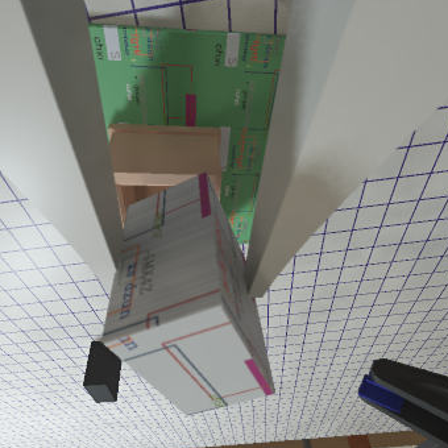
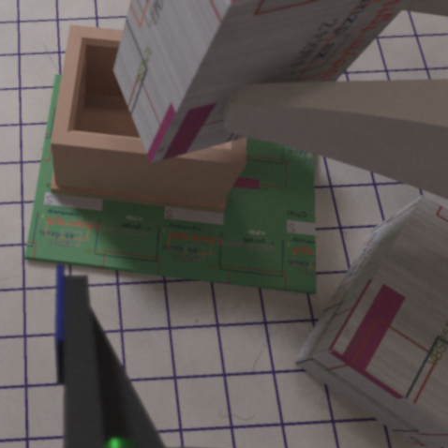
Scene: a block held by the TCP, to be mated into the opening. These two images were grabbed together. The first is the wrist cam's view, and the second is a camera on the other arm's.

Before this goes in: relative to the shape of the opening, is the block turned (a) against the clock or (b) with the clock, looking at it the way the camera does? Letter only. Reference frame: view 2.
a
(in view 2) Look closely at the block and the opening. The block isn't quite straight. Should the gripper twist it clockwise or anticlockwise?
clockwise
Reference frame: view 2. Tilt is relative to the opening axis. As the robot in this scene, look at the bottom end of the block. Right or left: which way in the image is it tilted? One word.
left
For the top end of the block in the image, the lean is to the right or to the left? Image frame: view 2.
right
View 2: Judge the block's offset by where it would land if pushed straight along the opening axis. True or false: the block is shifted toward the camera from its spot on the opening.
True
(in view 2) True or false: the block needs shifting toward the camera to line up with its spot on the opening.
False
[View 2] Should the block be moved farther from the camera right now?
Yes
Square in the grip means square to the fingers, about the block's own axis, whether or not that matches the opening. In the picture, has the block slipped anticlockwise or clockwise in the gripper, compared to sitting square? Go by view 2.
anticlockwise
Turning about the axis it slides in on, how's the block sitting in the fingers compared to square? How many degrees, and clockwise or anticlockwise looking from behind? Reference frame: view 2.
26.0 degrees anticlockwise
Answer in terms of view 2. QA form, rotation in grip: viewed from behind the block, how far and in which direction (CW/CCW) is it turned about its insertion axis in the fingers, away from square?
26.0° CCW
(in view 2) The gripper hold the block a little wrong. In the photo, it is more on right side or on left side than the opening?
Right side
